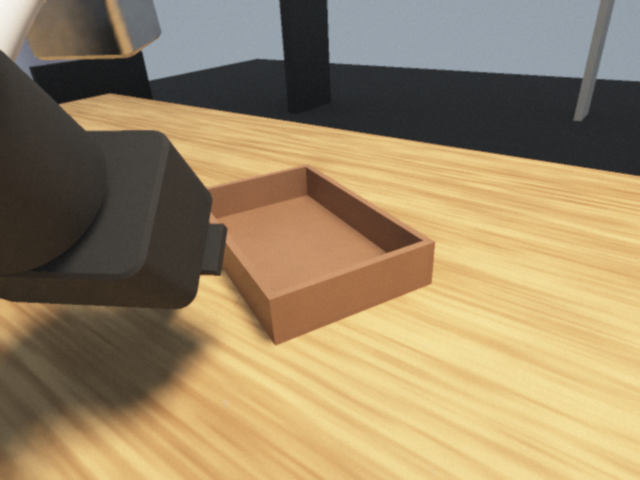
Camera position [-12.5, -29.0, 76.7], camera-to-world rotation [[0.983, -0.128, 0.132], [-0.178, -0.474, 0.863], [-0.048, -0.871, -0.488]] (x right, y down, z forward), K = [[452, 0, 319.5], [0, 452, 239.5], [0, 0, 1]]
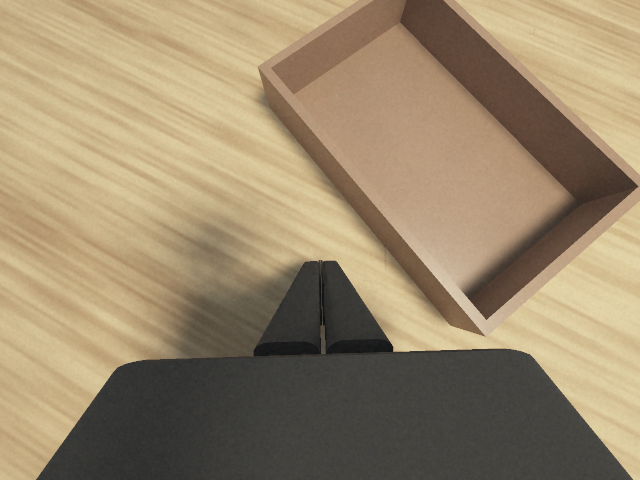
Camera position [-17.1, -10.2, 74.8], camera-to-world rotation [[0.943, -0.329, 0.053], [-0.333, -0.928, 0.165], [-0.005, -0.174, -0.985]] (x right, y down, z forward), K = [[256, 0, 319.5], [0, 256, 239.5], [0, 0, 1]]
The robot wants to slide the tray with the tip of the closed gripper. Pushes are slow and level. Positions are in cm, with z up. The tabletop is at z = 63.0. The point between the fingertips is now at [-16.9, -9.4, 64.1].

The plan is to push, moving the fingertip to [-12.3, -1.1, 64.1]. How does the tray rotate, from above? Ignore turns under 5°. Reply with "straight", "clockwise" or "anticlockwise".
clockwise

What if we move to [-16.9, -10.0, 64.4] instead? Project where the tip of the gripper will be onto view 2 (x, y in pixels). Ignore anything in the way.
[325, 280]
